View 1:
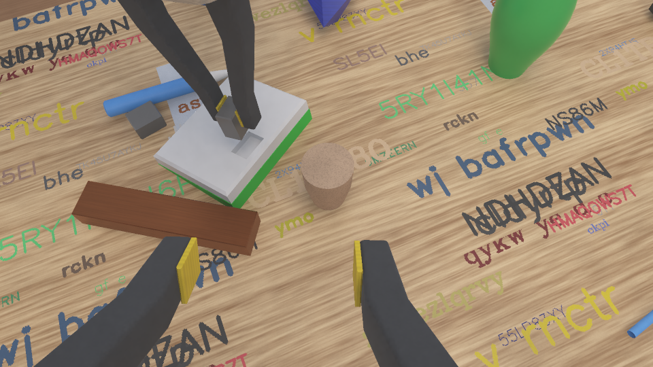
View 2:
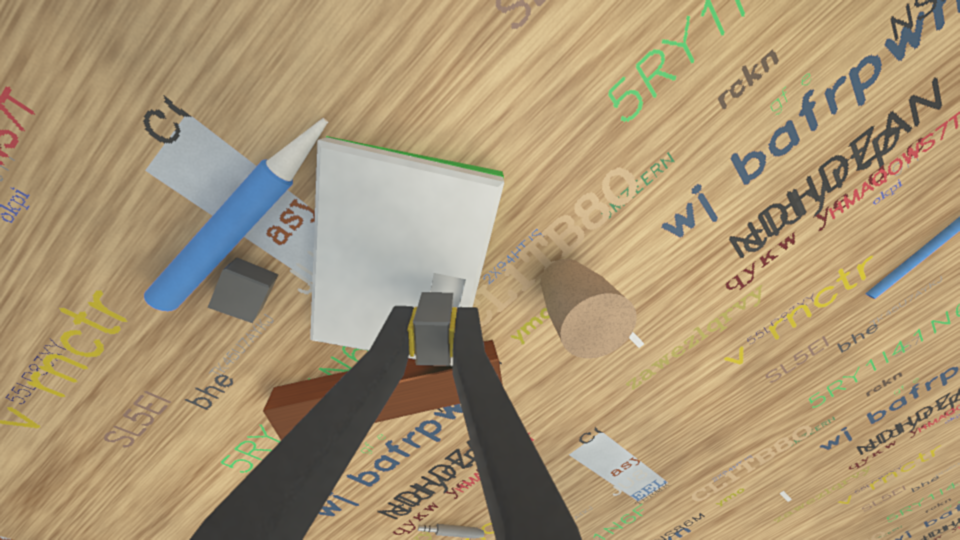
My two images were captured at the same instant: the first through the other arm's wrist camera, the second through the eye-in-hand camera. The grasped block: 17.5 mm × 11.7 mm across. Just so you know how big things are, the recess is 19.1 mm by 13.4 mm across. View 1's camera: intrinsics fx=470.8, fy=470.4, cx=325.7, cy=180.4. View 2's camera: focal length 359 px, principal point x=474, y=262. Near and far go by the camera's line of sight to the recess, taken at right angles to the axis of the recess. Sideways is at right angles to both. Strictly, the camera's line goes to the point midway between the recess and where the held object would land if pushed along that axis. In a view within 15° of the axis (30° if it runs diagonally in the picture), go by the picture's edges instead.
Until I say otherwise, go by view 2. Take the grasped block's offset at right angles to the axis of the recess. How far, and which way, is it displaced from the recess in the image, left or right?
1.8 mm left

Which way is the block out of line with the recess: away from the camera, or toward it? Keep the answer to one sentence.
It is out of line toward the camera.

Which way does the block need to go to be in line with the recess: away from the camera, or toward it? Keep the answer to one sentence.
It needs to go away from the camera.

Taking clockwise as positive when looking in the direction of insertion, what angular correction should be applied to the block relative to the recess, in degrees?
12°

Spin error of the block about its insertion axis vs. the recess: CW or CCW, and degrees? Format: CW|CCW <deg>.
CCW 12

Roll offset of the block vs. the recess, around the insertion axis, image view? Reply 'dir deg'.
ccw 12
